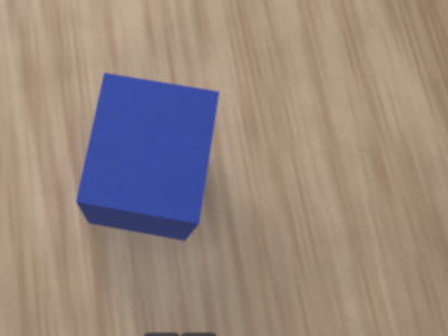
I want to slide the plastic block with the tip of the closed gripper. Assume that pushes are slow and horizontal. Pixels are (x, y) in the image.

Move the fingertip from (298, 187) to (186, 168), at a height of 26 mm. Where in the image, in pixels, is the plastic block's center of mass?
(147, 163)

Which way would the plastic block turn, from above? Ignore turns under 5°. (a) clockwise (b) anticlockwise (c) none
c
